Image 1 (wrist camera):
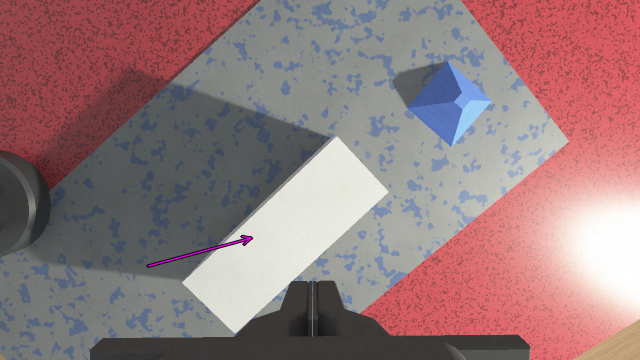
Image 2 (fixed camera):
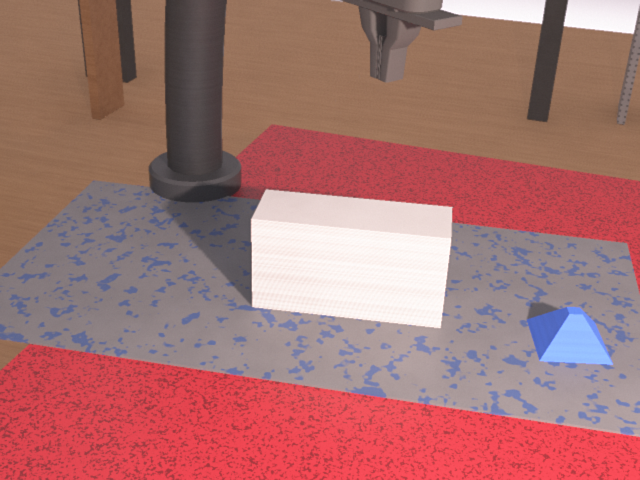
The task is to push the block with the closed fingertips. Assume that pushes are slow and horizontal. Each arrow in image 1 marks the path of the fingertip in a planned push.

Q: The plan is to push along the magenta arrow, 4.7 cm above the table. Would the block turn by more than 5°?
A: Yes
